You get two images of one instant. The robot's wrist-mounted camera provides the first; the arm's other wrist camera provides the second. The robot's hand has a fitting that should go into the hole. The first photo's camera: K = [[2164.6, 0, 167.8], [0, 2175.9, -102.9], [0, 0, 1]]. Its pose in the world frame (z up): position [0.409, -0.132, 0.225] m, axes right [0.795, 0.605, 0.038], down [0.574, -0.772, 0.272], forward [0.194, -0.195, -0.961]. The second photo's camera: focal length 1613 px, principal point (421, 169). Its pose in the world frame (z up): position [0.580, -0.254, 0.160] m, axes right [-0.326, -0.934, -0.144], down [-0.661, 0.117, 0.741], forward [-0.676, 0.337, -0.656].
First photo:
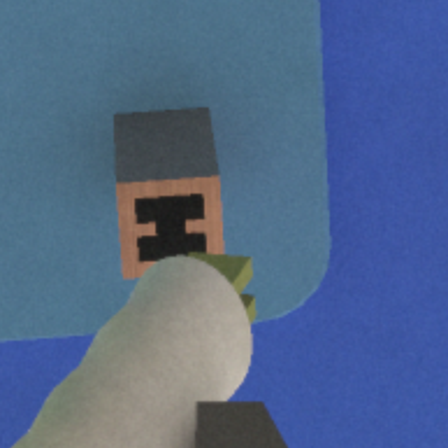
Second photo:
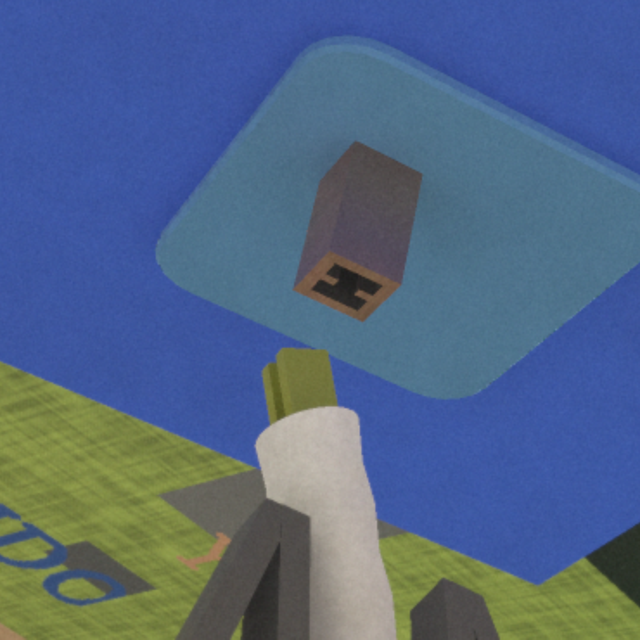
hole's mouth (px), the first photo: (170, 227)
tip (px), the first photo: (224, 282)
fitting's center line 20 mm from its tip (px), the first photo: (134, 412)
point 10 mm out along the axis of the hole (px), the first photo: (175, 281)
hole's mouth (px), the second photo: (346, 287)
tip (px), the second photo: (294, 359)
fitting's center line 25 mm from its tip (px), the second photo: (336, 604)
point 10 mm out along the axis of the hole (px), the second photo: (329, 365)
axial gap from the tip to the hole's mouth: 11.0 mm
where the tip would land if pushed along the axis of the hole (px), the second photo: (314, 273)
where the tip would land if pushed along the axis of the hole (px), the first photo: (215, 223)
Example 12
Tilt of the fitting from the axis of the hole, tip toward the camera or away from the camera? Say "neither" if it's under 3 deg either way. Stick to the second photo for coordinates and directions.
toward
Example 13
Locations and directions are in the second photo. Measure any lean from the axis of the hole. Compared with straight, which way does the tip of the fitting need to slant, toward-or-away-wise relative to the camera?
Away from the camera
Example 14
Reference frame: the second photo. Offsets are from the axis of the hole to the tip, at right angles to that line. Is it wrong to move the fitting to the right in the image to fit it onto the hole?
No
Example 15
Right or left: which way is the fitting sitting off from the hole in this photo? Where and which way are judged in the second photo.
left
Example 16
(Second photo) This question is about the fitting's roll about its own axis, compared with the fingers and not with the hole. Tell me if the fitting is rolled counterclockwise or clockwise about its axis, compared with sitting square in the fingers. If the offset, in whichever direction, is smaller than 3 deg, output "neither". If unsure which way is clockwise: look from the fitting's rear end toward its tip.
counterclockwise
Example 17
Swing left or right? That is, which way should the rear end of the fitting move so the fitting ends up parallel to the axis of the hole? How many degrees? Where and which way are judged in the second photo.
left, 20.9 deg
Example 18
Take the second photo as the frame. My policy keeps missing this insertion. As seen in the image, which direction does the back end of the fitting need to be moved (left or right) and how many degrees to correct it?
Left, 20.9 degrees
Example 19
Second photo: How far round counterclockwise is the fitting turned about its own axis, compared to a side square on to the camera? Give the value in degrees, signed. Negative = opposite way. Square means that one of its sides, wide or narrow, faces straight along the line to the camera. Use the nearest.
-28.9
